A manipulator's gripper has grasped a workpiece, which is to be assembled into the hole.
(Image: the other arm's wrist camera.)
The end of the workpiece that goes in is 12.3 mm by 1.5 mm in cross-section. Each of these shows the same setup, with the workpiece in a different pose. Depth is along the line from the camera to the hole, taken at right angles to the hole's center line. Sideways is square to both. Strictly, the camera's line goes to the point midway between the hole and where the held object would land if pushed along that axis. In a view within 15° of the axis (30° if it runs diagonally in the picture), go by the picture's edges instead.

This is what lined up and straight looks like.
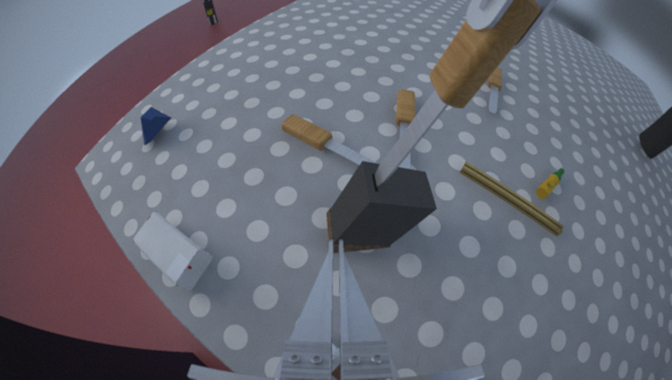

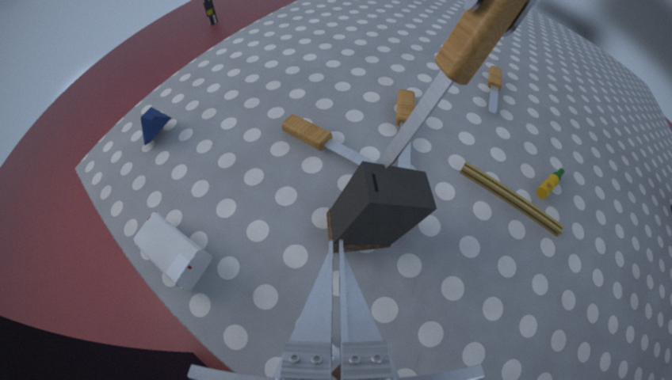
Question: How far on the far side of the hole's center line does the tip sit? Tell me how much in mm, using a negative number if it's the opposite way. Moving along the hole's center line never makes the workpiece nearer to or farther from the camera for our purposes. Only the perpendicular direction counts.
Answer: 14

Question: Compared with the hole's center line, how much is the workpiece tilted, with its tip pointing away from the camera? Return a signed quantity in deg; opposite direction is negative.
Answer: -5
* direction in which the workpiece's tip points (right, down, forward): [-0.36, 0.59, 0.72]

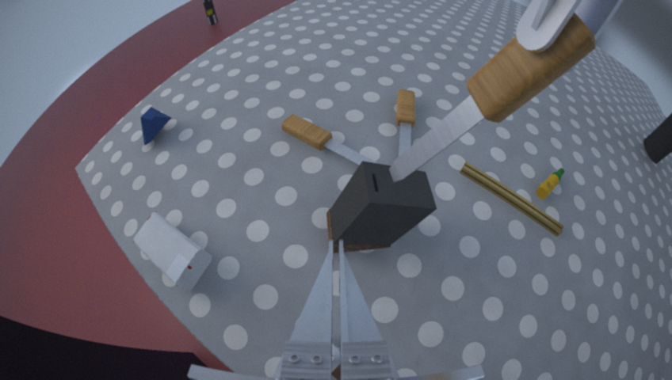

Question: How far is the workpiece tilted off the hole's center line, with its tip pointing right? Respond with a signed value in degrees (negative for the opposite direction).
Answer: -8

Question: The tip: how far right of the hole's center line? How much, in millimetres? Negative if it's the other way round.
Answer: 5

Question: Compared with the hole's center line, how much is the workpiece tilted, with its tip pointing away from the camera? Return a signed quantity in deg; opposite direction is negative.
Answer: 3
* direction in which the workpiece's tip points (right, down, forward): [-0.41, 0.40, 0.82]

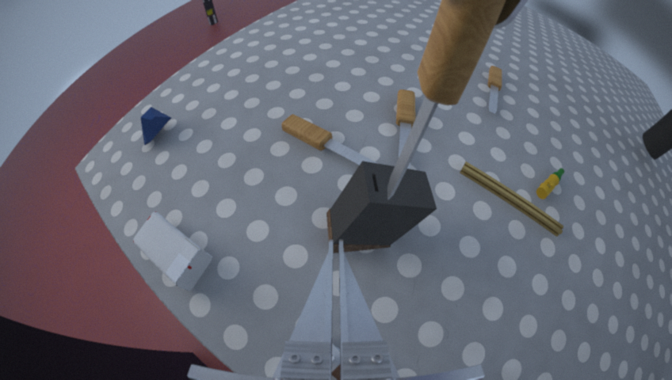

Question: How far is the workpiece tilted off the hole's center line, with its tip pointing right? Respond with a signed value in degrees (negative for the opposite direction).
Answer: 10

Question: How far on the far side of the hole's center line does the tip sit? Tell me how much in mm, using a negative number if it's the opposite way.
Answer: -9

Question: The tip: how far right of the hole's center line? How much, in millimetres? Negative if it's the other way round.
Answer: 10
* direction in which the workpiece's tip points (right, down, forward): [-0.11, 0.56, 0.82]

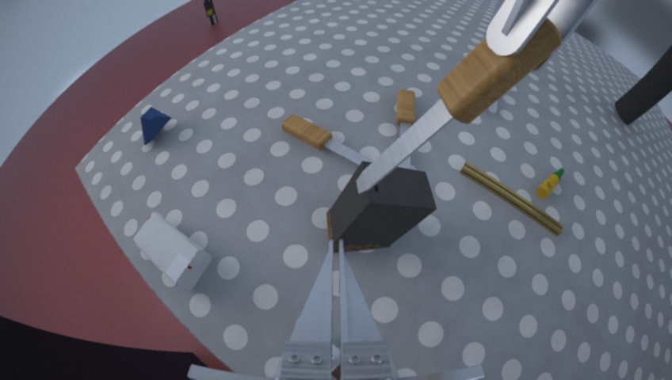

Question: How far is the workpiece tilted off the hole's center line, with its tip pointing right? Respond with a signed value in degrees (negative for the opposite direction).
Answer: -9

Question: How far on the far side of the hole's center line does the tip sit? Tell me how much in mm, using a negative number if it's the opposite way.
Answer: -13

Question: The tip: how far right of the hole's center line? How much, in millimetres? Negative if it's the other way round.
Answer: -6

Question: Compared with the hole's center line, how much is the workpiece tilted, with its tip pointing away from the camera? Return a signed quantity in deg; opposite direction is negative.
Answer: -7
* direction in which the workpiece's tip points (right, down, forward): [-0.52, 0.49, 0.70]

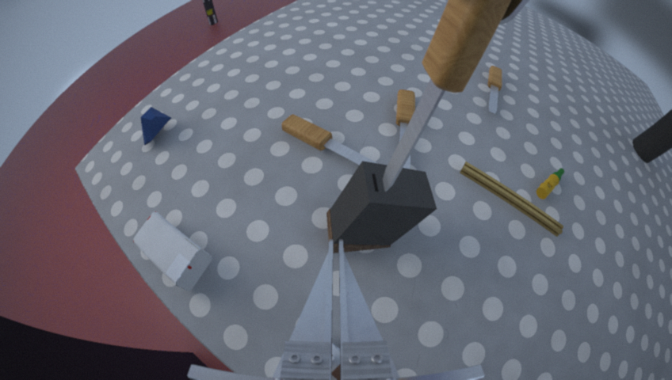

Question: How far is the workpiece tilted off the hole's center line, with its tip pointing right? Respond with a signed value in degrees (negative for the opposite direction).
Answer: 8

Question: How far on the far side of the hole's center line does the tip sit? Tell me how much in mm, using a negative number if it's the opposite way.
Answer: -7

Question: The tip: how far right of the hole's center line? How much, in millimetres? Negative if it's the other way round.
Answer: 5
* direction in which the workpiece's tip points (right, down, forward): [-0.20, 0.59, 0.78]

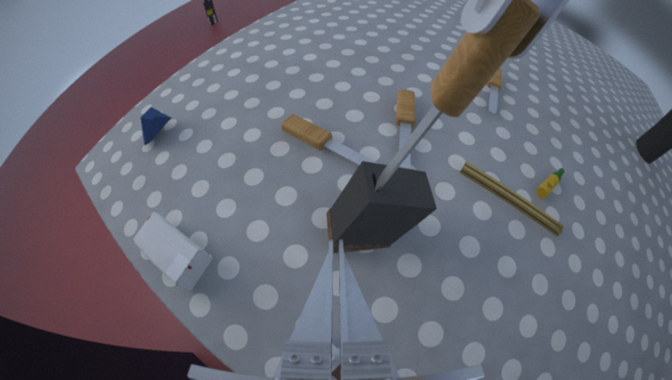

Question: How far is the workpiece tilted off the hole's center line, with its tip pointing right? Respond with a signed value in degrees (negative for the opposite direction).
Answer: 0

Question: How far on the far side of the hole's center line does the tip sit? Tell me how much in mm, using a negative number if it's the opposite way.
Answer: -2

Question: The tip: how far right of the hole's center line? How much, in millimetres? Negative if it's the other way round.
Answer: 2

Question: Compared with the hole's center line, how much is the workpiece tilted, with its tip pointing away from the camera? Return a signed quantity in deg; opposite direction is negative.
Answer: 2
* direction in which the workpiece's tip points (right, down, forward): [-0.30, 0.50, 0.81]

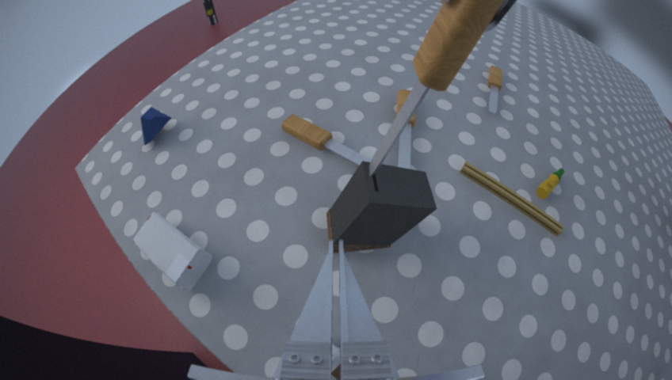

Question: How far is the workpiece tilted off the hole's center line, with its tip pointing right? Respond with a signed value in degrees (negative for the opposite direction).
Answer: 3

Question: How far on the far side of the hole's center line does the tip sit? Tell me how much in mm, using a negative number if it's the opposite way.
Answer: 2

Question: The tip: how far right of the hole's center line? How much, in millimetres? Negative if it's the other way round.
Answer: -7

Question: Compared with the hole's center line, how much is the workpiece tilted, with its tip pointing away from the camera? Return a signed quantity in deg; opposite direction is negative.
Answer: 2
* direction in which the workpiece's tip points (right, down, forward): [-0.27, 0.54, 0.80]
